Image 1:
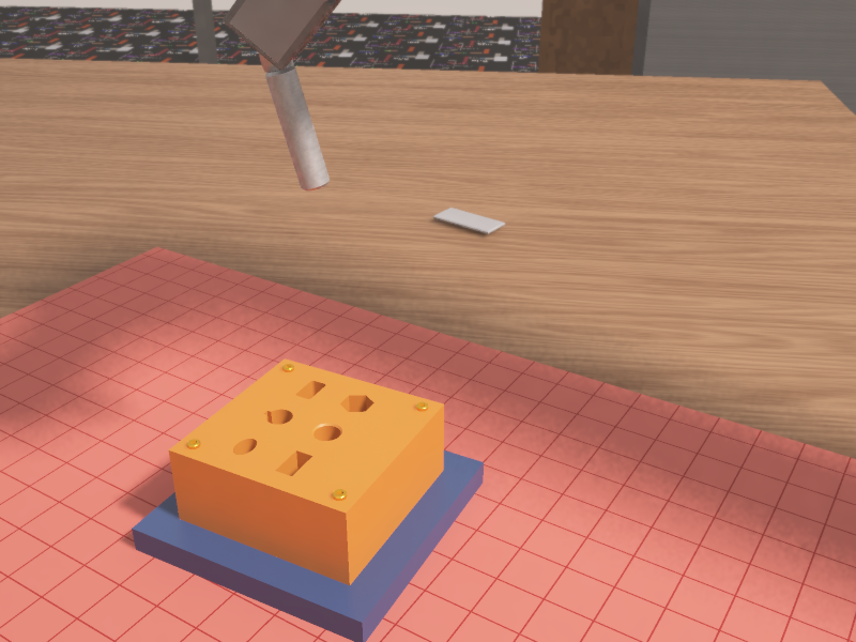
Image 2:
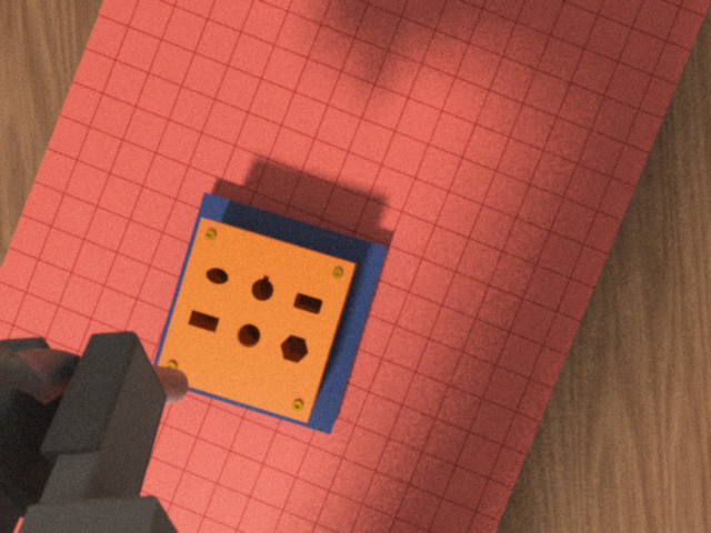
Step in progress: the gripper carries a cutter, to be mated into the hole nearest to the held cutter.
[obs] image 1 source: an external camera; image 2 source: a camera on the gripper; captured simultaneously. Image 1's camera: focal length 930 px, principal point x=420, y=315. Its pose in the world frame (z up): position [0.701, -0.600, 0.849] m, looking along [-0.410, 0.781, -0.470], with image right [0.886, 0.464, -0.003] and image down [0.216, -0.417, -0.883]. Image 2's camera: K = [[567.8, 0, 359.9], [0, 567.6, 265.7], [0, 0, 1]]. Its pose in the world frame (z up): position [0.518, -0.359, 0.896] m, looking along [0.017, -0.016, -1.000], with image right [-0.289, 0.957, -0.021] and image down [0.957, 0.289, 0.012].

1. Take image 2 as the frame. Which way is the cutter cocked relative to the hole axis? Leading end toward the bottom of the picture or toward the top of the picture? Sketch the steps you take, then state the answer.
Leading end at x=172, y=385
50 mm back along its center line: x=62, y=377
If it were straight, that would be at x=59, y=457
The difference has a component of 77.5 px toward the top of the picture
At about 6.34 px/mm, that's 77.5 / 6.34 = 12.2 mm
Its back end leans asin(12.2 / 50) = 14° that way, so its leading end points toward the bottom of the picture
Final answer: down
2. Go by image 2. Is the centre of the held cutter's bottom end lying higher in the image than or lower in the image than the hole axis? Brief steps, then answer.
Leading end at x=172, y=385, hole at x=248, y=335
Gap along the axis ≈ 83.3 mm
Pushed straight in, it lands at x=247, y=338
Its miss has a component of 3.3 px toward the bottom of the picture
Scale that way ≈ 2.56 px/mm
Offset = 3.3 / 2.56 = 1.3 mm
Final answer: lower
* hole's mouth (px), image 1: x=327, y=431
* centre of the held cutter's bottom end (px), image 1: x=316, y=186
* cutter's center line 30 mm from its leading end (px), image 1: x=283, y=80
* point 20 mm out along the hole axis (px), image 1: x=323, y=378
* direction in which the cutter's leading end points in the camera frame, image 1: [0.24, 0.87, 0.42]
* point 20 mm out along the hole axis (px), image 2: x=236, y=342
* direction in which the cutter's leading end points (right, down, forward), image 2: [0.03, 0.23, 0.97]
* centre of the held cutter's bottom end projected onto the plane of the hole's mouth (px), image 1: x=330, y=433
